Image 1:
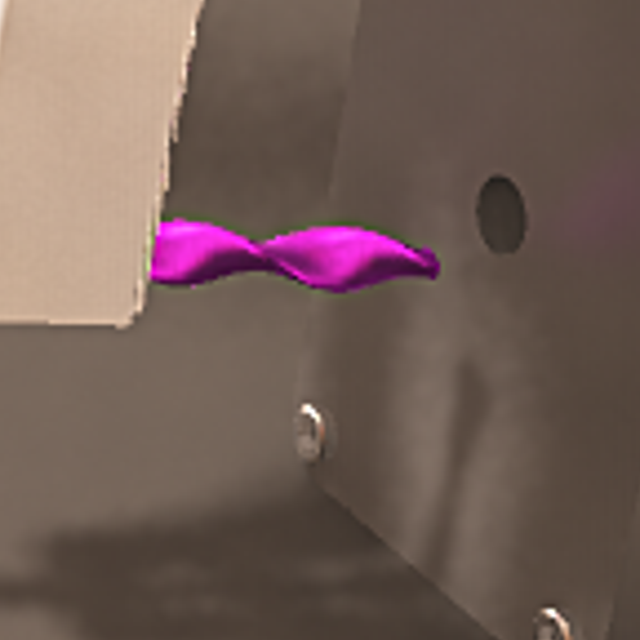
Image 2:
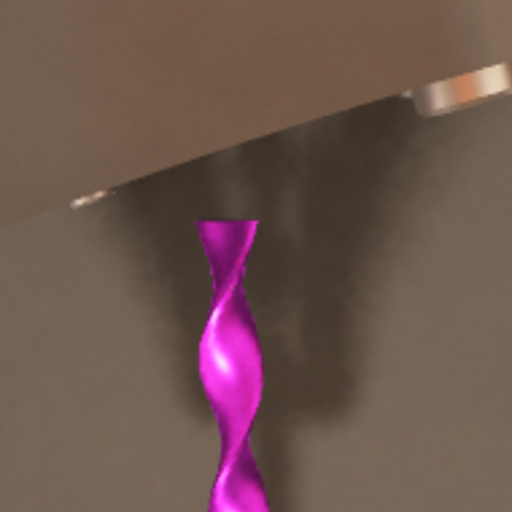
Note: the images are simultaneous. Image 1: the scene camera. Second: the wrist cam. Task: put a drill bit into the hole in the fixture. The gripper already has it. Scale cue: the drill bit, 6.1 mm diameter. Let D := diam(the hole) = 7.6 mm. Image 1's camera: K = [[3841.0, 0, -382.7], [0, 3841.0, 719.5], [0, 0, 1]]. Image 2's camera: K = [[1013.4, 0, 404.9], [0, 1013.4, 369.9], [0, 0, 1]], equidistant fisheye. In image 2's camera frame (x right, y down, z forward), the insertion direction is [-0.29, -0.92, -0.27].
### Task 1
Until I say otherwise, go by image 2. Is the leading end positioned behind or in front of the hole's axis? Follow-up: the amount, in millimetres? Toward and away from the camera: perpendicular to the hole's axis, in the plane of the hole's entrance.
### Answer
4.2 mm behind
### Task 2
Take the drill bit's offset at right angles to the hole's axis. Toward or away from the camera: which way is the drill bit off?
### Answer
Away from the camera
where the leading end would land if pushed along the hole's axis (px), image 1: (488, 253)
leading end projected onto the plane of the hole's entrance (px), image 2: (202, 150)
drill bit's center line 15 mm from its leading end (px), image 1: (273, 257)
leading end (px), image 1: (428, 263)
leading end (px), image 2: (225, 220)
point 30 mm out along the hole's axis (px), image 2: (309, 464)
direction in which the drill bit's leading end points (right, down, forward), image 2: [0.00, -0.97, -0.23]
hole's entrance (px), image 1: (501, 216)
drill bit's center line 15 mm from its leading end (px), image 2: (231, 380)
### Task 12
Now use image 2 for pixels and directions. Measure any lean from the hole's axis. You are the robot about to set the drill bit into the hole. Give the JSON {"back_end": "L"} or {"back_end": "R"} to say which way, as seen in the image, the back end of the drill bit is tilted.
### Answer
{"back_end": "L"}
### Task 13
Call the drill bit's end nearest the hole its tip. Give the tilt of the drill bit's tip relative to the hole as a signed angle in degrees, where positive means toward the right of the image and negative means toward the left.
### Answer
+17°
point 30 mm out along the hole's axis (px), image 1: (224, 259)
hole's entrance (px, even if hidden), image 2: (202, 150)
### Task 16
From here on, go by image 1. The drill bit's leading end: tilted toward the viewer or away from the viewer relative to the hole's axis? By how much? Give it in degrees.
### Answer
13° toward
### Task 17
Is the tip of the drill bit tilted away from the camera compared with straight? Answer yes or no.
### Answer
no
